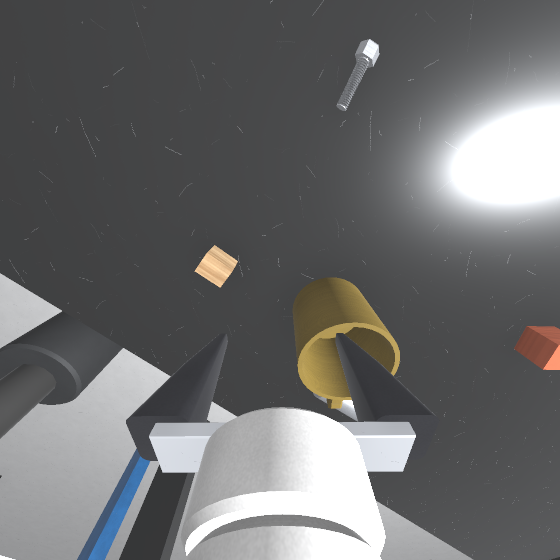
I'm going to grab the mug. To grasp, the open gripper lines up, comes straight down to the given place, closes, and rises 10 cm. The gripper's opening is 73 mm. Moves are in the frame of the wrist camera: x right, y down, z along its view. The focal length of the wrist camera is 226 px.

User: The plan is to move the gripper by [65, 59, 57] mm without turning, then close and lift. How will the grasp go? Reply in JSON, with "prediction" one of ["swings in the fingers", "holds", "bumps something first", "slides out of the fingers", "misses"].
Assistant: {"prediction": "holds"}

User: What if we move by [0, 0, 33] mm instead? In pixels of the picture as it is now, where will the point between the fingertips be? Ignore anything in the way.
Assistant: [281, 327]

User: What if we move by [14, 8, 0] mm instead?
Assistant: [302, 348]

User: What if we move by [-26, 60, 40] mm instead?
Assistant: [250, 395]

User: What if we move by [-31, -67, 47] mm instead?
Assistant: [246, 248]
